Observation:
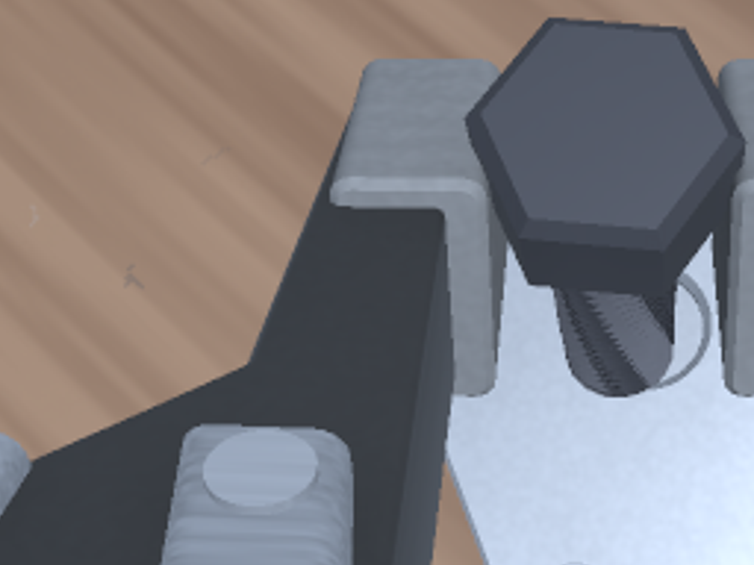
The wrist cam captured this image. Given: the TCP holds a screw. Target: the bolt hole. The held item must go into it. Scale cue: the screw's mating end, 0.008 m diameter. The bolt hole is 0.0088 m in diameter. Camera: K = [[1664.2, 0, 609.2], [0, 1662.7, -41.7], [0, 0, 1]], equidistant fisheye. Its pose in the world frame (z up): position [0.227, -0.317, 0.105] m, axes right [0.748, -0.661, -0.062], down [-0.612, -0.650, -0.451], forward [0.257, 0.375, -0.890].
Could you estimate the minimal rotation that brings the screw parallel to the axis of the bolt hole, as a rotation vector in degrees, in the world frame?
[1, -4, 0]
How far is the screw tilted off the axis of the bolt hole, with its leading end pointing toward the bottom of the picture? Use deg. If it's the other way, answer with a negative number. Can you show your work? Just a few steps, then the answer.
Leading end at (619, 346)
30 mm back along its center line: (608, 186)
If it were straight, that would be at (587, 218)
The difference has a component of 32.0 px toward the top of the picture
At about 17.33 px/mm, that's 32.0 / 17.33 = 1.8 mm
Its tail end leans asin(1.8 / 30) = 3° that way, so its leading end points toward the bottom of the picture
Final answer: 3
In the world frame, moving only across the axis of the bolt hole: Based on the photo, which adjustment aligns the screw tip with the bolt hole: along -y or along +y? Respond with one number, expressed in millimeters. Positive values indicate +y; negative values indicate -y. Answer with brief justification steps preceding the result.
Move right ≈ 1.6 mm, along [0.75, -0.66, 0.00]
Move toward the bottom of the picture ≈ -2.8 mm, along [-0.66, -0.75, 0.00]
y: 1.6 × -0.66 + -2.8 × -0.75 = 1.0 mm
Final answer: 1.0
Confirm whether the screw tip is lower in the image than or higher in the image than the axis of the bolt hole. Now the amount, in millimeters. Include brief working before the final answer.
Leading end at (619, 346), bolt hole at (643, 324)
Gap along the axis ≈ 4.7 mm
Pushed straight in, it lands at (622, 361)
Its miss has a component of 36.6 px toward the bottom of the picture
Scale that way ≈ 12.99 px/mm
Offset = 36.6 / 12.99 = 2.8 mm
Final answer: 2.8 mm lower
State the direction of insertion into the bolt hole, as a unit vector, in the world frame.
[0.00, 0.00, -1.00]
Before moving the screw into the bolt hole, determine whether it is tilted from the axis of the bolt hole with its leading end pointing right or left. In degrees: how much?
2° left
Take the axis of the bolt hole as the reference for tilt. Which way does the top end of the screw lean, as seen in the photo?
Right
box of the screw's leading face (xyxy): [565, 296, 672, 398]
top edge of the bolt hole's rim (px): (643, 268)
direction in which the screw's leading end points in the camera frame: [0.03, 0.51, 0.86]
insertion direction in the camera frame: [0.06, 0.45, 0.89]
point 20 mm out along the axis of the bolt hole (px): (630, 247)
